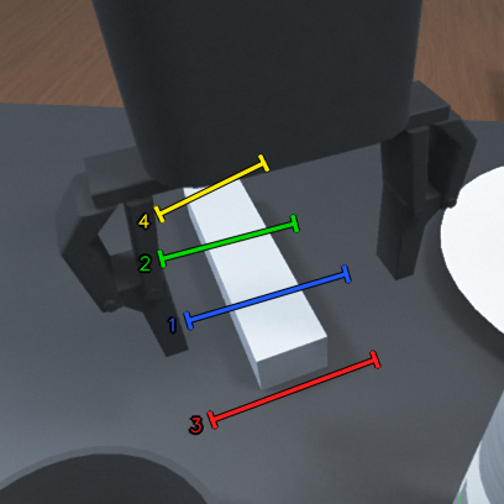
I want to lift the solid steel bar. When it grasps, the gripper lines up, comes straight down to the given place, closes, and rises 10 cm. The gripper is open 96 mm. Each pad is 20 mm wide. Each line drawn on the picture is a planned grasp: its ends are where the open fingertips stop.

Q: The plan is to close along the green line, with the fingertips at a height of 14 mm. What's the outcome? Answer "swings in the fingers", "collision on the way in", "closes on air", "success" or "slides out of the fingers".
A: swings in the fingers
